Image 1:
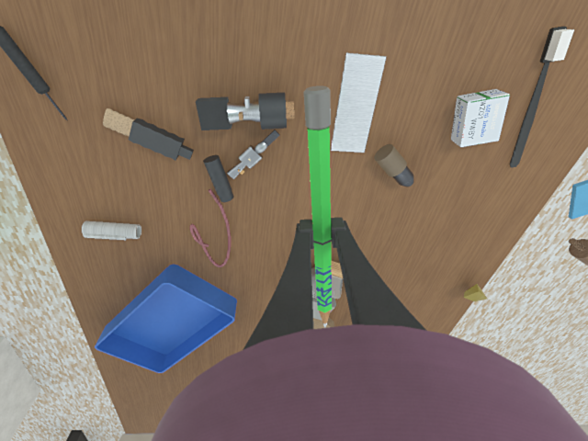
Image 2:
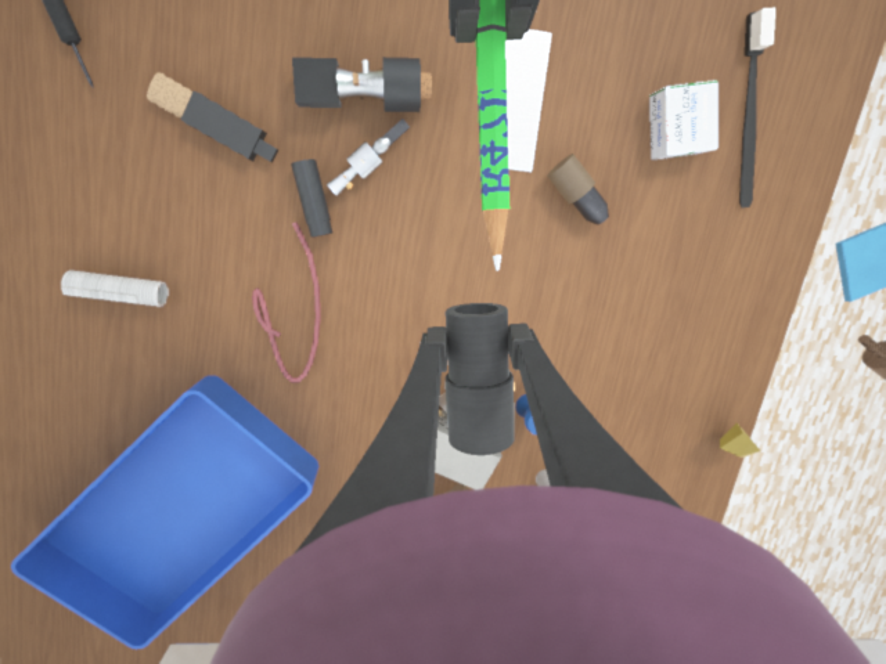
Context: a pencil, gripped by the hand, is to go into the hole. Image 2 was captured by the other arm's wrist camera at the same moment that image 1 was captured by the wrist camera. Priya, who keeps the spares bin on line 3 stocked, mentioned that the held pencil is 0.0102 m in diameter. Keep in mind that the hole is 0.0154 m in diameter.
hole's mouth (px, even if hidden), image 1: [313, 346]
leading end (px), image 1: [325, 326]
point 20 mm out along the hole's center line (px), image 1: [311, 329]
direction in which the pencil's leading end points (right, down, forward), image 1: [0.08, 0.82, 0.57]
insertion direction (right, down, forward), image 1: [0.08, 0.79, 0.61]
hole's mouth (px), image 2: [476, 309]
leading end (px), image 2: [497, 270]
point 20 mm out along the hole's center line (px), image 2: [474, 250]
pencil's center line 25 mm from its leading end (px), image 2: [495, 196]
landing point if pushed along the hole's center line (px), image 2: [498, 303]
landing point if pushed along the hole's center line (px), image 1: [325, 336]
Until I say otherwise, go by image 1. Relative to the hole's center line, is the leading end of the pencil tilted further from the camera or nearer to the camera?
nearer
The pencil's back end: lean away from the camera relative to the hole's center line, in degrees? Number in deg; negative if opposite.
3
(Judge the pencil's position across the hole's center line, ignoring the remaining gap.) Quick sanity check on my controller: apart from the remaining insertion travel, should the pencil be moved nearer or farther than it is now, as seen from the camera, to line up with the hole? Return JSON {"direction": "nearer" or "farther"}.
{"direction": "nearer"}
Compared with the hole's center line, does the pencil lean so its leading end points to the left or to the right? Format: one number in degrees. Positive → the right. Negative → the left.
0
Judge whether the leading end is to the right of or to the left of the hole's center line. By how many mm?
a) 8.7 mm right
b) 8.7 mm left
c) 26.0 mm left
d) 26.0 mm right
a
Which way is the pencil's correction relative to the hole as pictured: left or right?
Left
